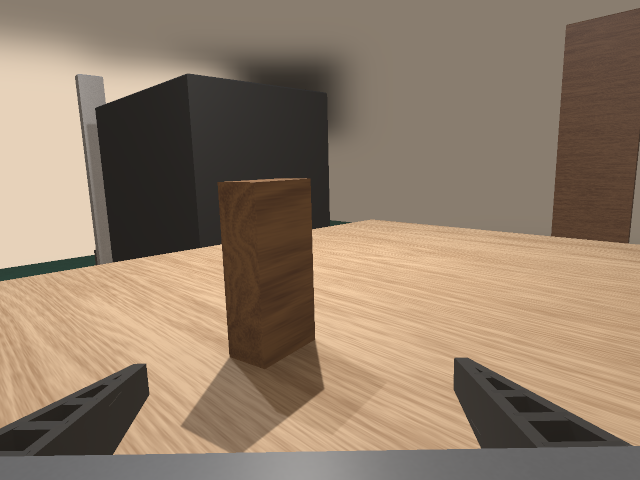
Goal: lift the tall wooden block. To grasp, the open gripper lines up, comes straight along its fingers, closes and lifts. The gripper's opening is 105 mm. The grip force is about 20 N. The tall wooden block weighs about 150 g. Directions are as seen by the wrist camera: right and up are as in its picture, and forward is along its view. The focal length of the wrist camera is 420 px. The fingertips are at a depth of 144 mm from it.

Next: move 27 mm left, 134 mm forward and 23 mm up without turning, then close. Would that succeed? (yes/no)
no
